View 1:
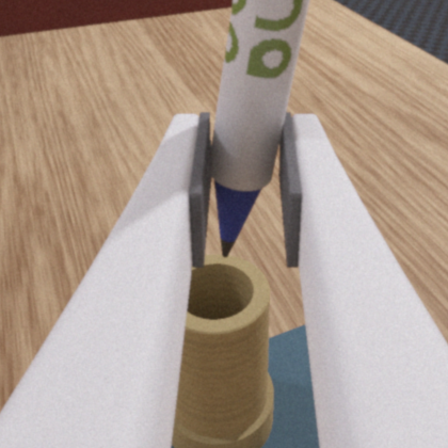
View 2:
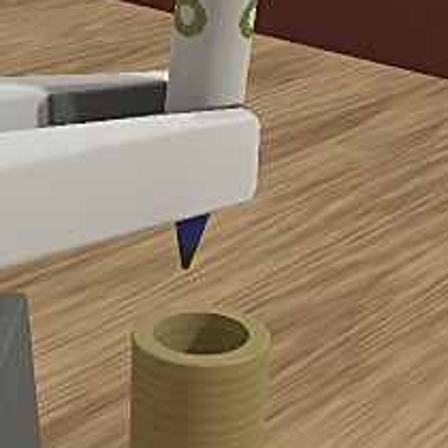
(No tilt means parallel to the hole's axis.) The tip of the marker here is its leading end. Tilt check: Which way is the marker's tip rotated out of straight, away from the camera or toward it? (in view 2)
The tip is rotated 8° away from the camera.
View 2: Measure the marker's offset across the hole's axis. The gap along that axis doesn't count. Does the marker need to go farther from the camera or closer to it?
Farther from the camera, by 5.9 mm.
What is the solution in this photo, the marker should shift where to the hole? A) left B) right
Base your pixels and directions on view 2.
B
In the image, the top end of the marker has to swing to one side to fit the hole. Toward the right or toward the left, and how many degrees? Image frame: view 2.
Toward the left, 4°
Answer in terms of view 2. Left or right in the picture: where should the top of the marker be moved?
Left
